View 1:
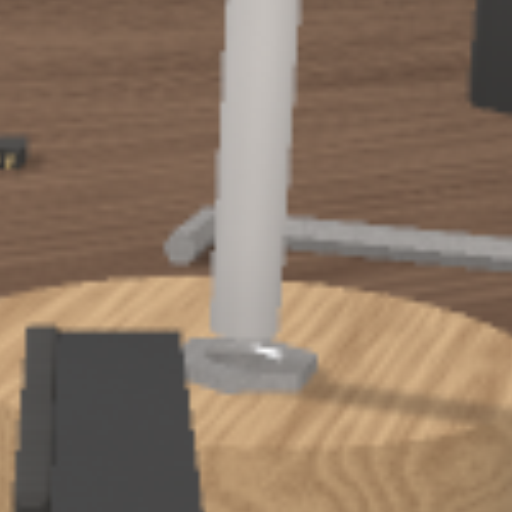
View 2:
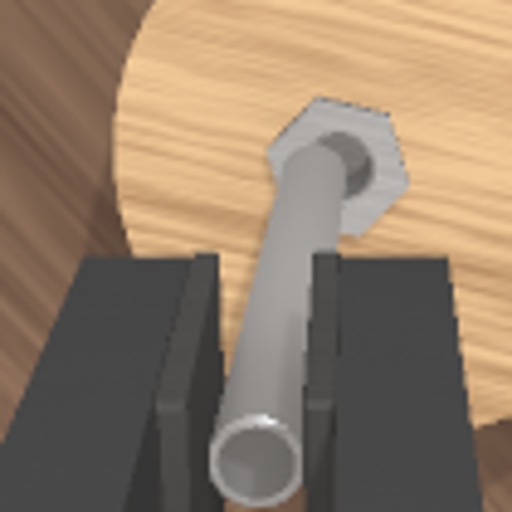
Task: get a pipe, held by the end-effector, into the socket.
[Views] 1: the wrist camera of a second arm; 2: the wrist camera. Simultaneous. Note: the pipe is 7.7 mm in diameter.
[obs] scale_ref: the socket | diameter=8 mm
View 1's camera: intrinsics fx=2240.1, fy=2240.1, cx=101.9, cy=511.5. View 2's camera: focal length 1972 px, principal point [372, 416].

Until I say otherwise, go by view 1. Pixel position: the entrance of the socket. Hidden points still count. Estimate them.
[243, 355]

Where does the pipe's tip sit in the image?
[244, 329]

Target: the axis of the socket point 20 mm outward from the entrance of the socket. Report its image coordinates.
[253, 182]

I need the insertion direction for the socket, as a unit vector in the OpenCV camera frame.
[-0.03, 0.94, 0.34]

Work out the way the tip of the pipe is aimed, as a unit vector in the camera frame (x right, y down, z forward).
[-0.03, 0.93, 0.37]

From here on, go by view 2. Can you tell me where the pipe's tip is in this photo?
[314, 176]

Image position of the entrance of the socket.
[338, 169]

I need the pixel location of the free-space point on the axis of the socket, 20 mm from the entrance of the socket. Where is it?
[336, 215]

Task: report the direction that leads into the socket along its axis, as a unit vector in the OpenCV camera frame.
[-0.01, -0.37, 0.93]

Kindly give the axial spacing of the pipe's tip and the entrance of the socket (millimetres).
3.8 mm

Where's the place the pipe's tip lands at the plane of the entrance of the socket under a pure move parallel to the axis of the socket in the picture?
[315, 168]

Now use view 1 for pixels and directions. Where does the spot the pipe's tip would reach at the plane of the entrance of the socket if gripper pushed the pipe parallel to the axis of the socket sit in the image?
[242, 362]

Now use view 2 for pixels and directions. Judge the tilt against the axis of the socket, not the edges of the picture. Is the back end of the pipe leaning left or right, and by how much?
Left, 2°

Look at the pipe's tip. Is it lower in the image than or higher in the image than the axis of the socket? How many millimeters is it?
higher, 0.1 mm

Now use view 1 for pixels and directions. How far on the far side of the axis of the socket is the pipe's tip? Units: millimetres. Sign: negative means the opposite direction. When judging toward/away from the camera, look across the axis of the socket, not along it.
-2.8

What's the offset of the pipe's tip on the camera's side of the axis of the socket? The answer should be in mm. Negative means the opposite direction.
+2.8
